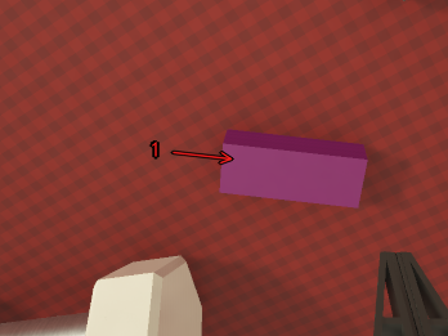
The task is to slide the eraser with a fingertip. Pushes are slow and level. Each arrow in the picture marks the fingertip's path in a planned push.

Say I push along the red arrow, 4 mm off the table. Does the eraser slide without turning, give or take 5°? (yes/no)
yes

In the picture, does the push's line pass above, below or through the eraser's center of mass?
Through it

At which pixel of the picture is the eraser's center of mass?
(292, 168)

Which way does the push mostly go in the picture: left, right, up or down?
right
